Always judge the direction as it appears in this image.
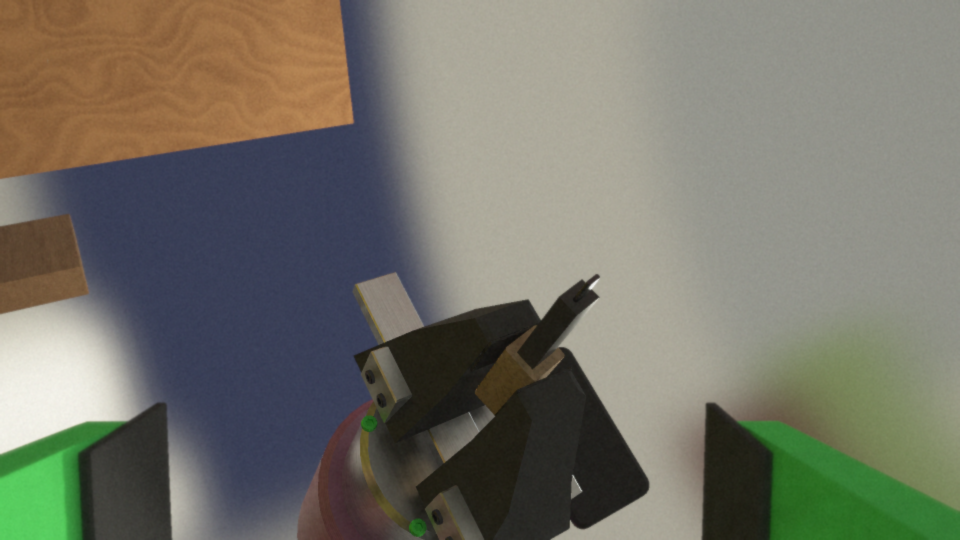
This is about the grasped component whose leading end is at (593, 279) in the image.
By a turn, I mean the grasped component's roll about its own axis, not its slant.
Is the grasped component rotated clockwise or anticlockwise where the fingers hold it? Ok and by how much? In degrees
anticlockwise, 15 deg
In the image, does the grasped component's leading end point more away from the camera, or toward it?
toward
